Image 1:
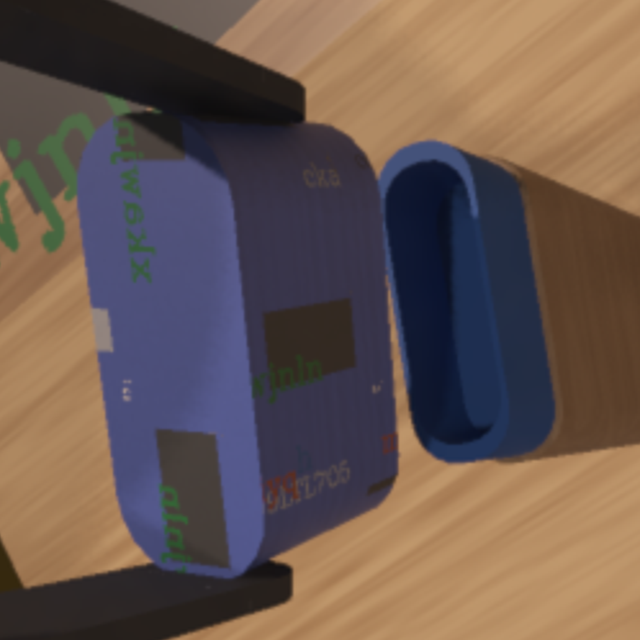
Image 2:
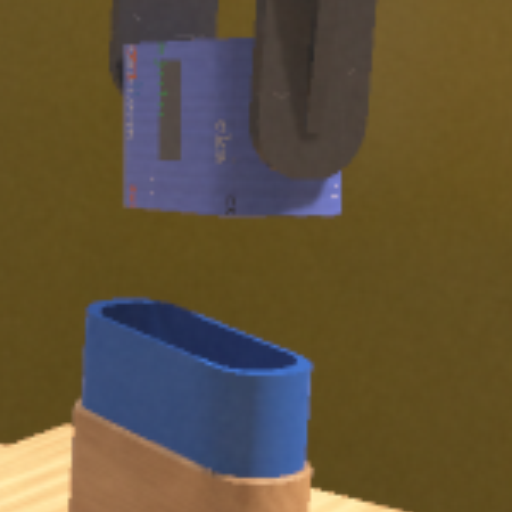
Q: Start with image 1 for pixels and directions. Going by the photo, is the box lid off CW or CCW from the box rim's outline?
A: It's off 13° CW.
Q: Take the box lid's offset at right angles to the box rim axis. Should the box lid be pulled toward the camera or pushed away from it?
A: pulled
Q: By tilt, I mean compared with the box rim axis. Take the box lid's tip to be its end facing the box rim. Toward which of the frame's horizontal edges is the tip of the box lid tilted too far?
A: Toward the top edge
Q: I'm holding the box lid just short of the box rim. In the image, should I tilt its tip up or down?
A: Down
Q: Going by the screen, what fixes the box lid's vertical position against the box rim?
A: Bring it higher
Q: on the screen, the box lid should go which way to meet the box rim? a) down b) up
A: b
